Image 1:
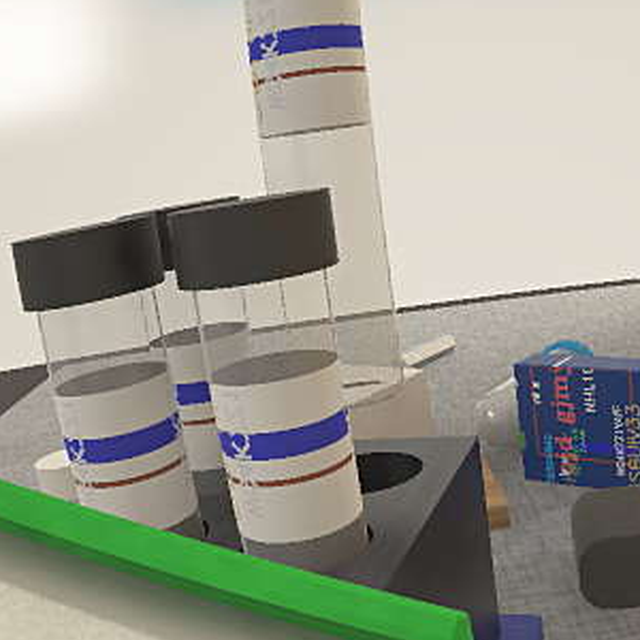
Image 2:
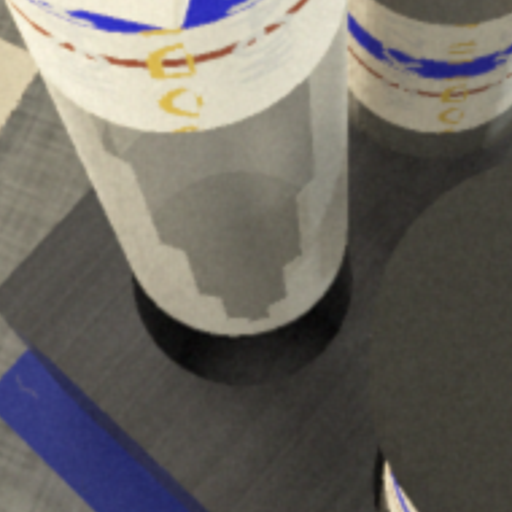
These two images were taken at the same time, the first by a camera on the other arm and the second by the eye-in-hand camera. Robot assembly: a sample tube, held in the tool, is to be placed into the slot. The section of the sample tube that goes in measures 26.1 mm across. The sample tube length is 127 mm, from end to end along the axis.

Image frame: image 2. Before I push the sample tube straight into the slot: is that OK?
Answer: Yes. It's lined up and straight, so slide it straight in.
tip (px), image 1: (351, 395)
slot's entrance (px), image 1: (366, 472)
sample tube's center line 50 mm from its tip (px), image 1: (322, 186)
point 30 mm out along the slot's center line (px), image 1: (348, 354)
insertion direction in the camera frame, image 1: [0.10, 0.94, 0.31]
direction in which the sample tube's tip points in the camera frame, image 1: [0.10, 0.94, 0.31]
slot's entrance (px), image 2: (240, 274)
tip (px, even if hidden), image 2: (234, 226)
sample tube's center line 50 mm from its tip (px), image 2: (194, 47)
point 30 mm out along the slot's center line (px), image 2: (223, 199)
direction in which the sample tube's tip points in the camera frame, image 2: [0.17, 0.45, 0.87]
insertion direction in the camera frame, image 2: [0.17, 0.45, 0.87]
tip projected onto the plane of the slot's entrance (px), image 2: (245, 274)
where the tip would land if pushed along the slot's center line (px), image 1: (364, 472)
